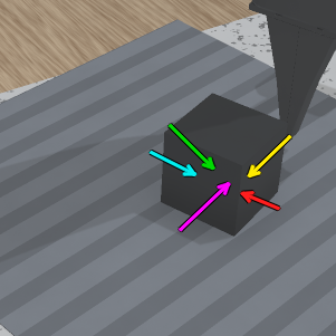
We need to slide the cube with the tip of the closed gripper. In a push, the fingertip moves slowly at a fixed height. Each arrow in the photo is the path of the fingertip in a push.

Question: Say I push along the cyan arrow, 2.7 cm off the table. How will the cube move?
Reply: It slides, and turns counterclockwise by about 15° (seen from above).
